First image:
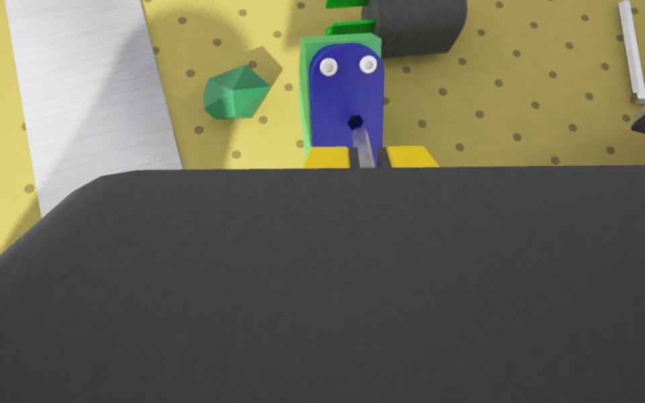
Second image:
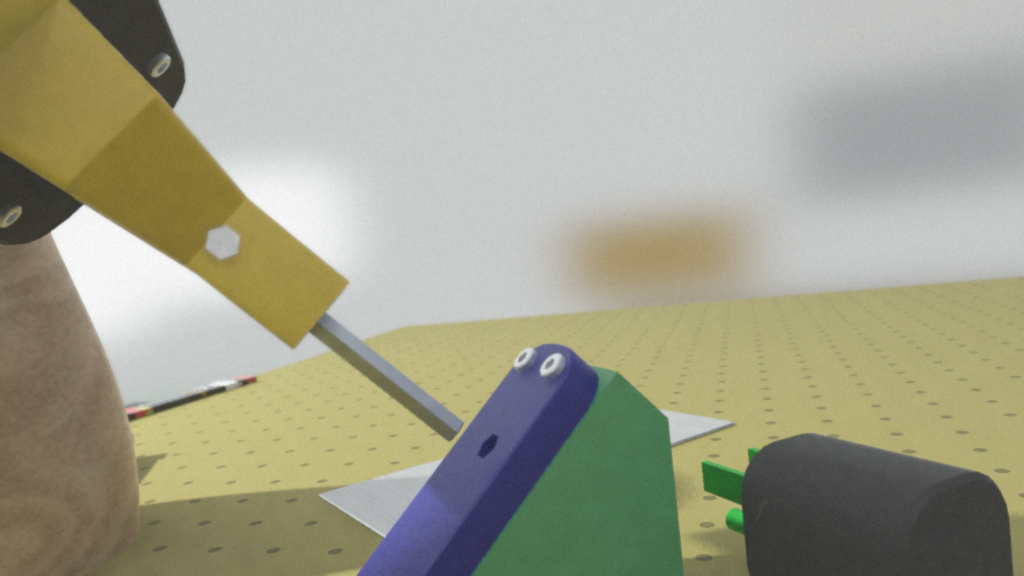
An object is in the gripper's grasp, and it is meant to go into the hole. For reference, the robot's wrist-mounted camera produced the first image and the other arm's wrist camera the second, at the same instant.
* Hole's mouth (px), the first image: (355, 122)
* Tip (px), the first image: (359, 134)
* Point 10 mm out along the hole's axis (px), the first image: (362, 132)
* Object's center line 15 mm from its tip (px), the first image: (362, 151)
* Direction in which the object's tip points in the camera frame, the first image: [0.02, -0.46, 0.89]
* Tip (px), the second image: (456, 432)
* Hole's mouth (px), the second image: (488, 446)
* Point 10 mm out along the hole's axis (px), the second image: (448, 414)
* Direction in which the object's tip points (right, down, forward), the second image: [0.75, 0.64, 0.16]
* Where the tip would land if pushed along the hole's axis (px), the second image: (482, 453)
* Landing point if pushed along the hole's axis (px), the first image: (355, 127)

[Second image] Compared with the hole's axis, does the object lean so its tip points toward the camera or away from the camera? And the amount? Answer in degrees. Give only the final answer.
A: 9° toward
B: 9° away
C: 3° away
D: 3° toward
A

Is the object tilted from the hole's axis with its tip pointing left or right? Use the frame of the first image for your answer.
Right

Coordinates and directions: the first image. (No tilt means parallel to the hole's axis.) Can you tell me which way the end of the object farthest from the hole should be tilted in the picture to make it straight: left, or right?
Right
